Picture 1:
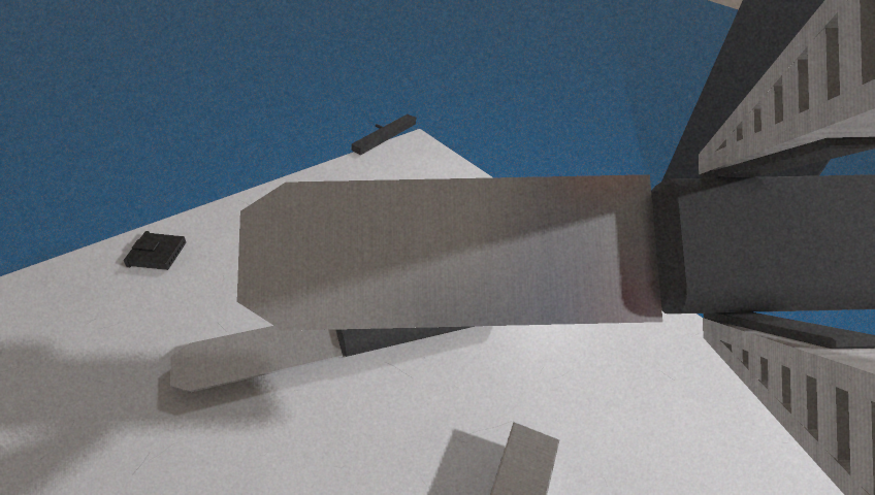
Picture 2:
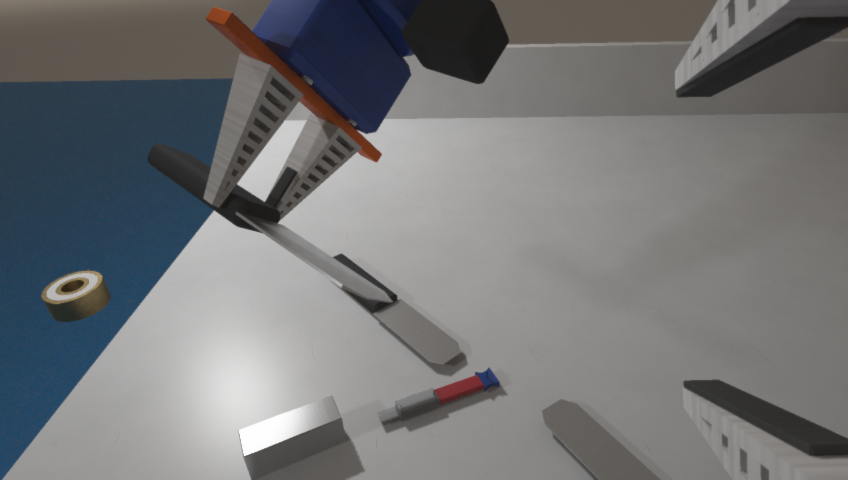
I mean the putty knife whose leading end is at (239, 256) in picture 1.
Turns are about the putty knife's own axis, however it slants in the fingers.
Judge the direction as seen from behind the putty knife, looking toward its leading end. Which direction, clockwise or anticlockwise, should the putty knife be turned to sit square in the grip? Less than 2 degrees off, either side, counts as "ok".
anticlockwise
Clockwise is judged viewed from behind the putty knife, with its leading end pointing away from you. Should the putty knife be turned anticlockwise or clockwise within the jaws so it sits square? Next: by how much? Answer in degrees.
8.4 degrees anticlockwise
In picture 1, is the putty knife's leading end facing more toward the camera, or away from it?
away
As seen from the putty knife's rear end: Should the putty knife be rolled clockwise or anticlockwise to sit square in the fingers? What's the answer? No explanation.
anticlockwise
